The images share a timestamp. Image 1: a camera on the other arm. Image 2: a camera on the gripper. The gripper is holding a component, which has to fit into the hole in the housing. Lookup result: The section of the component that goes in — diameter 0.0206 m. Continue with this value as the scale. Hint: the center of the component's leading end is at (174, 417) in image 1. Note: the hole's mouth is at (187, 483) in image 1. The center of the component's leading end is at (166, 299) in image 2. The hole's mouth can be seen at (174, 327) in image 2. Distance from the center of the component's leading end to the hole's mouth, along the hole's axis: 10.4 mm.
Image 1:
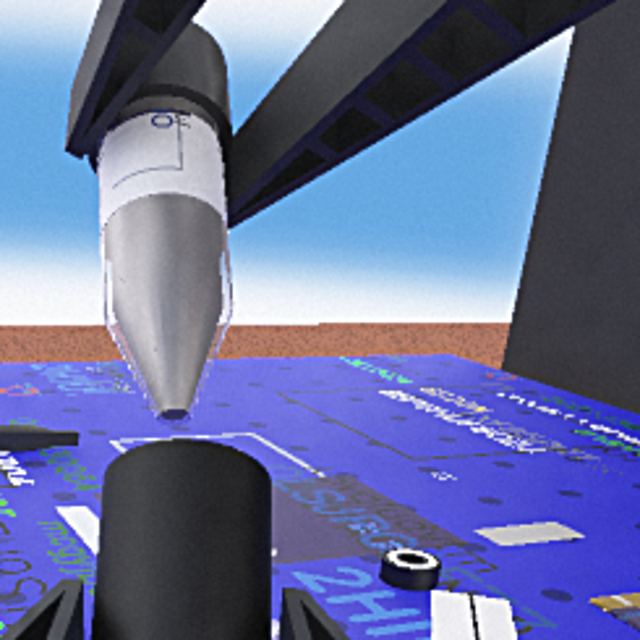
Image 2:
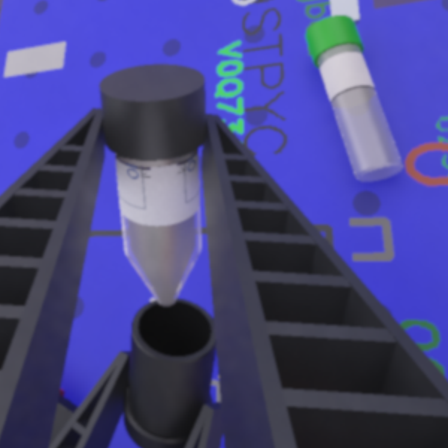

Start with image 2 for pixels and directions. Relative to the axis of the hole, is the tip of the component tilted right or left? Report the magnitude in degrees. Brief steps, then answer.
Tip at (166, 299)
50 mm back along its center line: (155, 141)
If it were straight, that would be at (178, 141)
The difference has a component of 22.4 px left
At about 4.09 px/mm, that's 22.4 / 4.09 = 5.5 mm
Its back end leans asin(5.5 / 50) = 6° that way, so its tip points right
Answer: Right, 6°
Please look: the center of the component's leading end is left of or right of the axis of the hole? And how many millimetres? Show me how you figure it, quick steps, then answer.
Tip at (166, 299), hole at (174, 327)
Gap along the axis ≈ 10.4 mm
Pushed straight in, it lands at (164, 326)
Its miss has a component of 10.2 px left
Scale that way ≈ 3.45 px/mm
Offset = 10.2 / 3.45 = 3.0 mm
Answer: Left, 3.0 mm
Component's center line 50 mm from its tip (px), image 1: (159, 153)
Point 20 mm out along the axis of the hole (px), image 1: (192, 372)
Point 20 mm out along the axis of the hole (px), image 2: (179, 272)
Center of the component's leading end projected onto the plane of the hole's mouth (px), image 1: (171, 477)
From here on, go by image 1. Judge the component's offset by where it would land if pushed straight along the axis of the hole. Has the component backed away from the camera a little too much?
No
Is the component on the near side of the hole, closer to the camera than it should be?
Yes
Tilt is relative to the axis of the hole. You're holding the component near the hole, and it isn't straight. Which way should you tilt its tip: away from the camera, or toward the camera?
toward
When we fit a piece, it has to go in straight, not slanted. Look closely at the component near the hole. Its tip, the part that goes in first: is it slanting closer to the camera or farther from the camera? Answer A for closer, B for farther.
B
